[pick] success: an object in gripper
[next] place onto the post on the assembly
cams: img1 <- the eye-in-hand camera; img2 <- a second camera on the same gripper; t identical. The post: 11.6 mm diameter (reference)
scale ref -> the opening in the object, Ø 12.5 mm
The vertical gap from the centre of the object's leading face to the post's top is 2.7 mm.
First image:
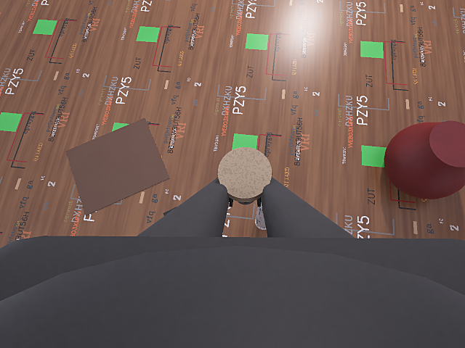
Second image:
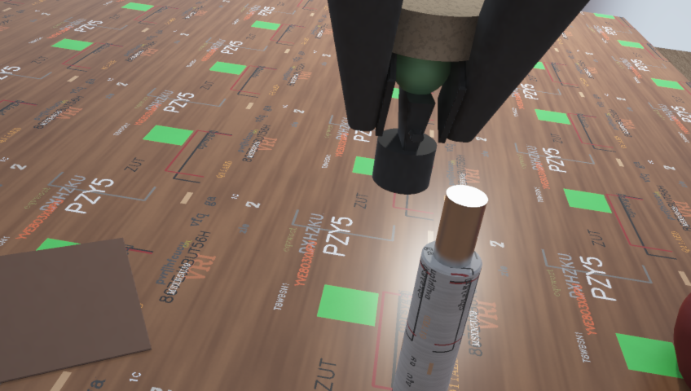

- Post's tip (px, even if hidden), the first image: (272, 194)
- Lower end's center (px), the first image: (245, 193)
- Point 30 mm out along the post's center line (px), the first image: (276, 183)
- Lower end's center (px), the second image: (400, 180)
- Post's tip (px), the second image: (467, 195)
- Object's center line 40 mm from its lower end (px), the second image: (425, 38)
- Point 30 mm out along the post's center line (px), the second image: (491, 95)
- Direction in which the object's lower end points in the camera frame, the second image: [-0.11, 0.85, 0.52]
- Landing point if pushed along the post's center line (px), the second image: (399, 188)
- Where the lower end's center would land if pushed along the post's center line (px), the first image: (245, 194)
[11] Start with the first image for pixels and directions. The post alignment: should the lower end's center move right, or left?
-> Right
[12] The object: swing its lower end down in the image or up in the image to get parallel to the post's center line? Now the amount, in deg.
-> 0°
